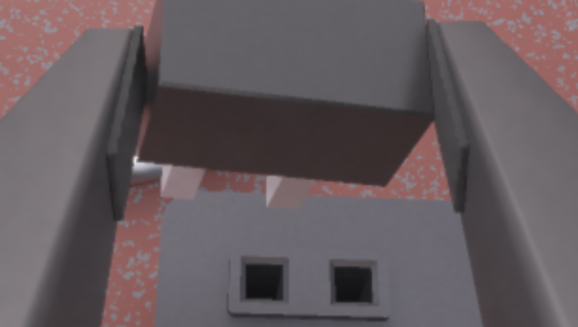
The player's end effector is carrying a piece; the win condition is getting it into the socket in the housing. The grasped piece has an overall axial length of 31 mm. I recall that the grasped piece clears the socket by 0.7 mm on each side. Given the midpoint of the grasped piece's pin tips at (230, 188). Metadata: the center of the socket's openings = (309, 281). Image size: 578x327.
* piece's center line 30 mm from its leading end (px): (298, 44)
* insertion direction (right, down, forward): [-0.10, 0.54, 0.84]
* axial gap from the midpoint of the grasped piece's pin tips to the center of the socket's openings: 26.1 mm
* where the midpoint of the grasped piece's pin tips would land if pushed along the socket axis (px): (221, 278)
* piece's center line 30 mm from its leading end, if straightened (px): (245, 37)

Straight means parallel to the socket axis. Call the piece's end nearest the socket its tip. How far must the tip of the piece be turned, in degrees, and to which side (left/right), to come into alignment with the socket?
9 degrees, right

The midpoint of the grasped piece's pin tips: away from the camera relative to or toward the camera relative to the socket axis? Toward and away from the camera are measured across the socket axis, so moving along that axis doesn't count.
toward

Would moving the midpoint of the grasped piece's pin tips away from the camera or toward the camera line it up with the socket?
away

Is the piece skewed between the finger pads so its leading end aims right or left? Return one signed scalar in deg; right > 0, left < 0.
-15

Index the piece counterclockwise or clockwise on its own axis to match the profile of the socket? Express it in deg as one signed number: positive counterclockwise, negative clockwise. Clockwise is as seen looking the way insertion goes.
-1

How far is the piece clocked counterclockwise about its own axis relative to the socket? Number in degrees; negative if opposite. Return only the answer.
1
